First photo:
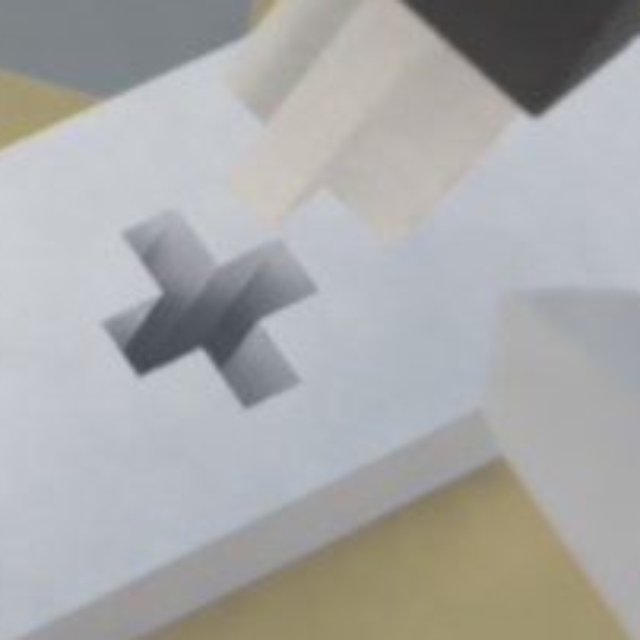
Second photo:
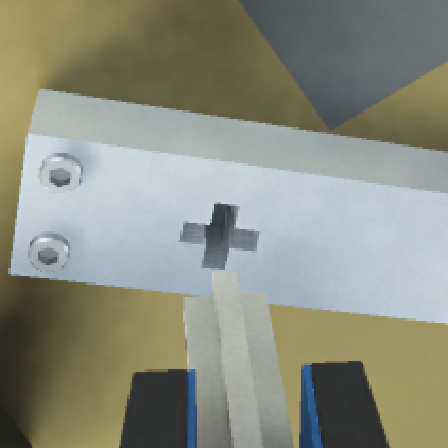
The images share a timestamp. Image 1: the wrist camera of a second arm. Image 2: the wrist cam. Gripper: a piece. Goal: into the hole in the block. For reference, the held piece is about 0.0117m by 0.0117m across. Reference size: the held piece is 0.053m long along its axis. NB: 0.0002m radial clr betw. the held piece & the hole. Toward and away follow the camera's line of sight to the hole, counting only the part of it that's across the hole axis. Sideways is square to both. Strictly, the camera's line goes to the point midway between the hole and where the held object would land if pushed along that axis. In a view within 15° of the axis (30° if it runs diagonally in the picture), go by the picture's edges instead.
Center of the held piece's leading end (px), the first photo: [318, 151]
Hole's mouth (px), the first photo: [210, 306]
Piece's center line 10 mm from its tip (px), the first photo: [404, 47]
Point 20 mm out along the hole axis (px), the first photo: [342, 122]
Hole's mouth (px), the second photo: [220, 236]
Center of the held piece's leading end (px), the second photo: [224, 301]
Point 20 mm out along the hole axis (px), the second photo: [225, 314]
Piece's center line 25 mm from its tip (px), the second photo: [240, 429]
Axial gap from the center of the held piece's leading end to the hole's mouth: 17.0 mm
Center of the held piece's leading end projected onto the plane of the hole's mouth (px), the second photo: [219, 236]
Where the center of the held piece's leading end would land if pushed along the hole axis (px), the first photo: [207, 305]

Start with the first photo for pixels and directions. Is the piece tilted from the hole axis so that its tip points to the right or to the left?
Left

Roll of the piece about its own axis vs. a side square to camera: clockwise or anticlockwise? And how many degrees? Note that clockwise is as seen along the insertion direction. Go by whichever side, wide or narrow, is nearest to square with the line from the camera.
Clockwise, 10.4°

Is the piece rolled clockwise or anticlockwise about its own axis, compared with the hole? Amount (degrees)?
Anticlockwise, 11.4°

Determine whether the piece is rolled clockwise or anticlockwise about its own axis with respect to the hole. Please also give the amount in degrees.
Anticlockwise, 11.4°
